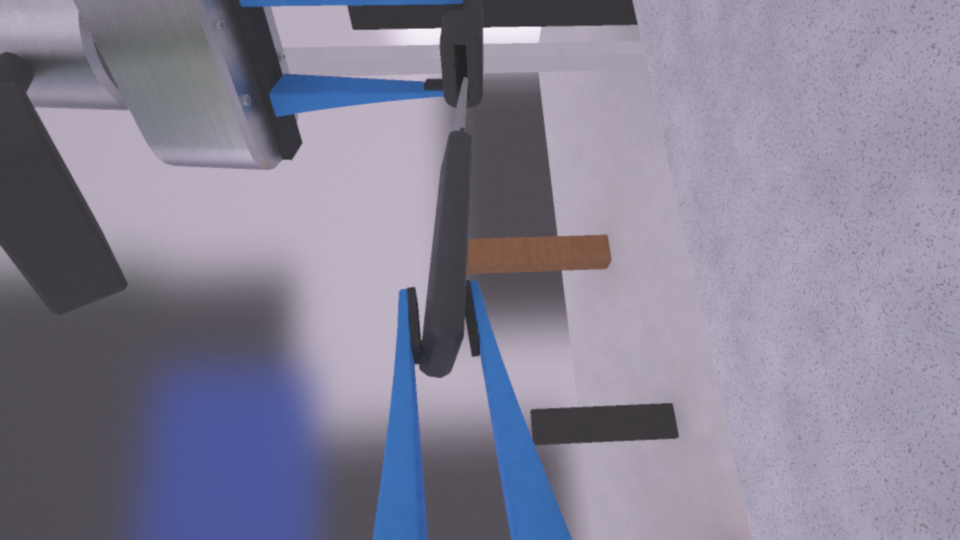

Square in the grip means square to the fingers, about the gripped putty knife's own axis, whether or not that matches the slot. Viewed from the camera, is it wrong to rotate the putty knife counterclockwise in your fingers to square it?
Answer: No

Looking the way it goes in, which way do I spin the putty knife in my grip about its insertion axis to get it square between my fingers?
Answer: Counterclockwise

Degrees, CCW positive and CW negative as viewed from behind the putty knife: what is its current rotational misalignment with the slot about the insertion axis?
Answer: -15.6°

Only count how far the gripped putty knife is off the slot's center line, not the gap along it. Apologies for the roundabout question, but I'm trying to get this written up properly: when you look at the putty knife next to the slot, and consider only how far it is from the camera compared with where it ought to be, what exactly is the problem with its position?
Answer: It's too far from the camera

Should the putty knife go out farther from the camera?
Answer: No

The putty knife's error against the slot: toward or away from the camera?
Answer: Away
